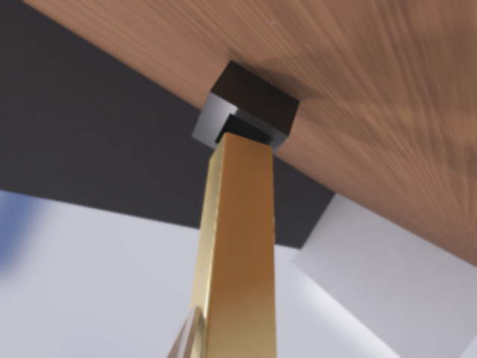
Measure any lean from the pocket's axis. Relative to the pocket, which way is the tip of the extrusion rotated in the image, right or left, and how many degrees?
Left, 16 degrees
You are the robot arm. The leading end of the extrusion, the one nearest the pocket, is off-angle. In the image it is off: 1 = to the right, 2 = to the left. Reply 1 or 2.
2
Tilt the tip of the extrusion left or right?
Right
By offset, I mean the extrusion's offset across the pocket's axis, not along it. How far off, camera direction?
3 mm too close to the camera.
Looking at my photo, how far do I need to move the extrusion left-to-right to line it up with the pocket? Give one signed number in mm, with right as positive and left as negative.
-2 mm
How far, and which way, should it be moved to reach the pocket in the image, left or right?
2 mm left
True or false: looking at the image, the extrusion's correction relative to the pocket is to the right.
False
